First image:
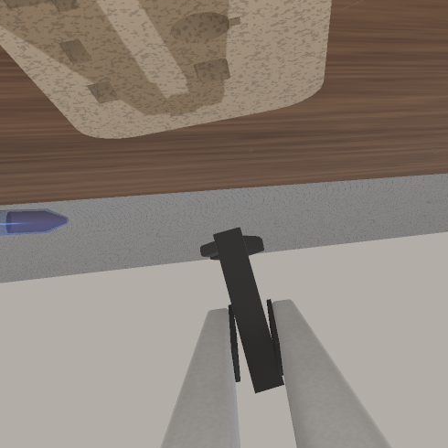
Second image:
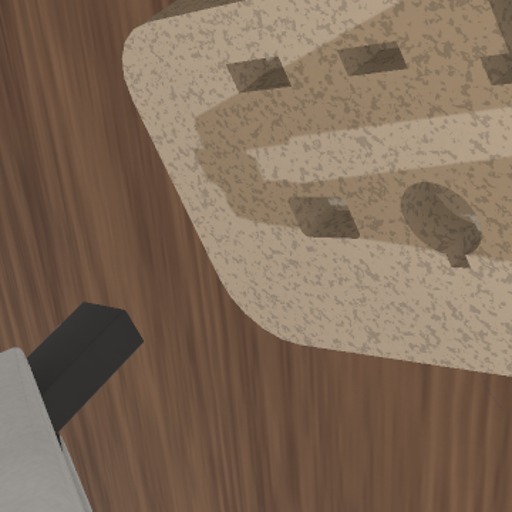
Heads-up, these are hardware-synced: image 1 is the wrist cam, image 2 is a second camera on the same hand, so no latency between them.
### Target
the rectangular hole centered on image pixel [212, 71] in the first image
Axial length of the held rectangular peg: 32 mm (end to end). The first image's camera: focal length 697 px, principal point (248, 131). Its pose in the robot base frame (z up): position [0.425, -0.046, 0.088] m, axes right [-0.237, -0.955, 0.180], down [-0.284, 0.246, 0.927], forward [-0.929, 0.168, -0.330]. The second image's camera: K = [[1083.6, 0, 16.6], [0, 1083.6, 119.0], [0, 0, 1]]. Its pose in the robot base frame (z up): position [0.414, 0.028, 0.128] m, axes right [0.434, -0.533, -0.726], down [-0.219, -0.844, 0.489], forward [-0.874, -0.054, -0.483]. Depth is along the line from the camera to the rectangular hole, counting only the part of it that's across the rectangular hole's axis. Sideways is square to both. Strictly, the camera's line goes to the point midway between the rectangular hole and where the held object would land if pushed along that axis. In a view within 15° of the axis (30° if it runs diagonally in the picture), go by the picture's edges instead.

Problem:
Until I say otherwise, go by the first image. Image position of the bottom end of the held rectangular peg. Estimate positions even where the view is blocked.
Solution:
(227, 235)

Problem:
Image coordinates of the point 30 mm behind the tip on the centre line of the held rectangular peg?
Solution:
(266, 377)

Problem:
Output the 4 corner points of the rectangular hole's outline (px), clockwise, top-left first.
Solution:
(192, 64), (226, 57), (231, 78), (199, 84)

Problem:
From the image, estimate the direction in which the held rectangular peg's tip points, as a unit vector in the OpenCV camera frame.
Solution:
[-0.27, -0.91, 0.33]

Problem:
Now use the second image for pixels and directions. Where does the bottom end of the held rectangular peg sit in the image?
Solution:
(112, 321)

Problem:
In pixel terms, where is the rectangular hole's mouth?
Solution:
(322, 217)

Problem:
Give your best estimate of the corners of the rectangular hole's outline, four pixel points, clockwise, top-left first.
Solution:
(285, 196), (343, 196), (362, 238), (304, 236)

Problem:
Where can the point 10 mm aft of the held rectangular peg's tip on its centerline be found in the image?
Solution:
(65, 369)

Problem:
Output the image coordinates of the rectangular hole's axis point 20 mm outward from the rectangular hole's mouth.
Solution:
(238, 294)

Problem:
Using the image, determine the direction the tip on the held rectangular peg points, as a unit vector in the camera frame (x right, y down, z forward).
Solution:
[0.68, -0.57, 0.46]

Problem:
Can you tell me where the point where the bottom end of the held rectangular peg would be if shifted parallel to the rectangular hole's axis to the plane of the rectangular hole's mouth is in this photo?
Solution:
(259, 197)

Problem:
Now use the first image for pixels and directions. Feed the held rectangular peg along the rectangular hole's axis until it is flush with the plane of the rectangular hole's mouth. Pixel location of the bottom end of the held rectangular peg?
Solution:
(202, 94)

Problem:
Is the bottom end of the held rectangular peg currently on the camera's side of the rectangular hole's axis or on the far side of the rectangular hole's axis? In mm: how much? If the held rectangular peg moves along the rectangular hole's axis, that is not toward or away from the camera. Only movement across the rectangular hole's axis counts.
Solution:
far side, 11 mm

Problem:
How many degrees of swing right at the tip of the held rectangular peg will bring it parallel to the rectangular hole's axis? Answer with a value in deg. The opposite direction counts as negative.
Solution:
5.3

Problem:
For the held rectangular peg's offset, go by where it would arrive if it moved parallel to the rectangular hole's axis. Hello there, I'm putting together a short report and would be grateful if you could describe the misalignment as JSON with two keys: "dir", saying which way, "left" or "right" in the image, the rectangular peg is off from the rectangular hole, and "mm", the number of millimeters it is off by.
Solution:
{"dir": "left", "mm": 3}

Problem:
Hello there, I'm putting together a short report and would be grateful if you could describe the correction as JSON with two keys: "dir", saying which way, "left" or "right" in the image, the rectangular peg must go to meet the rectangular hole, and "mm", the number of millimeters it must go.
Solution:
{"dir": "right", "mm": 3}

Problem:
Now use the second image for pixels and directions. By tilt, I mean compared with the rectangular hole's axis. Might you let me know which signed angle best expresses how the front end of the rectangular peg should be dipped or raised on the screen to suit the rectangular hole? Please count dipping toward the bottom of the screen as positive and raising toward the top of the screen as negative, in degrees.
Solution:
+4.7°
